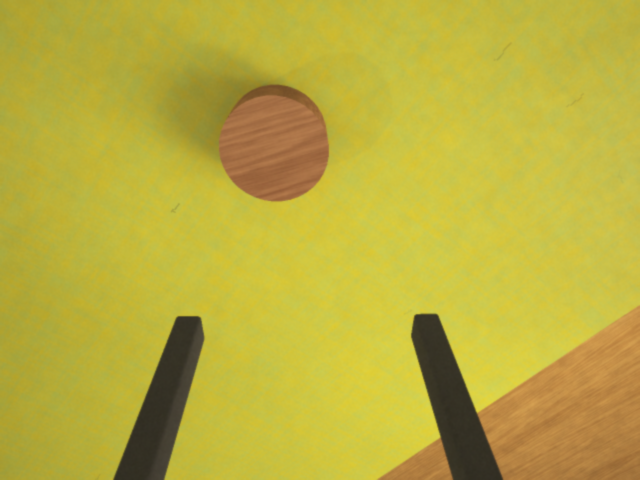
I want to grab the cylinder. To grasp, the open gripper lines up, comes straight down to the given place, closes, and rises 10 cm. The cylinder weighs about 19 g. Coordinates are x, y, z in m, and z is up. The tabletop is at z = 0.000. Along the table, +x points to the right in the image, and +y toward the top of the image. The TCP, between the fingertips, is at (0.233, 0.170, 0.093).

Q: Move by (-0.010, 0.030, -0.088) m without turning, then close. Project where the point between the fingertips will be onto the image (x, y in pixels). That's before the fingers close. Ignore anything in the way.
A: (283, 136)

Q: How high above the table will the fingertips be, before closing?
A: 0.005 m

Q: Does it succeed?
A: Yes

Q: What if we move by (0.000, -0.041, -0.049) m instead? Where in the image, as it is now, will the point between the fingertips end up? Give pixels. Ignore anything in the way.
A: (309, 321)

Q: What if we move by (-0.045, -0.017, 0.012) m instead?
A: (154, 401)

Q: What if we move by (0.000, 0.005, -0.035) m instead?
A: (307, 249)

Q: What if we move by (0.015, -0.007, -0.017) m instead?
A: (352, 306)

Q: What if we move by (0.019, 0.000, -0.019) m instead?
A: (365, 286)

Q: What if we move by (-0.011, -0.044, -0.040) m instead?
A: (283, 339)

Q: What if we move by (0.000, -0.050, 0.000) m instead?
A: (310, 432)
